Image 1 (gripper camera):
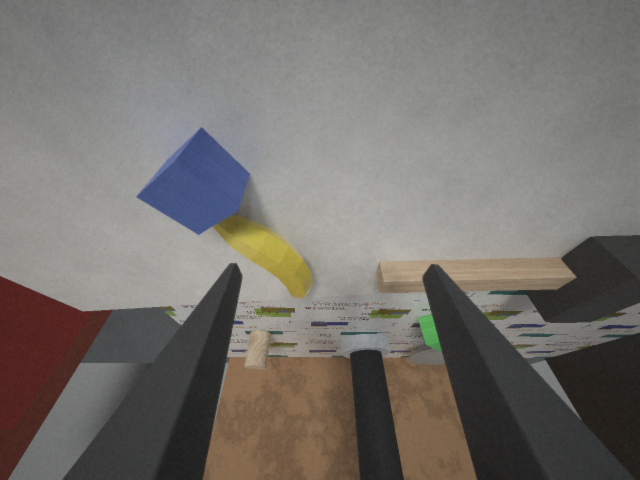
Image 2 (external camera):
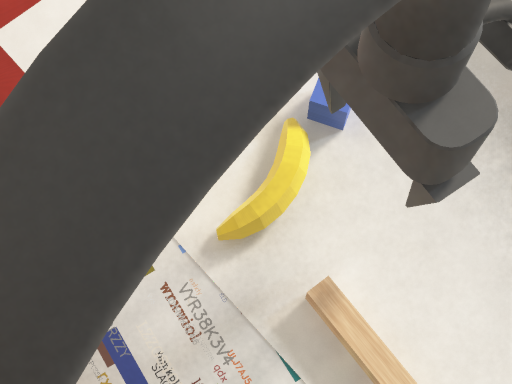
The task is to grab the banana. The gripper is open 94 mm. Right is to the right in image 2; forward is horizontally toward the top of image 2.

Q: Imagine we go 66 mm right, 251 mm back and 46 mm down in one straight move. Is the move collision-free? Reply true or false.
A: false
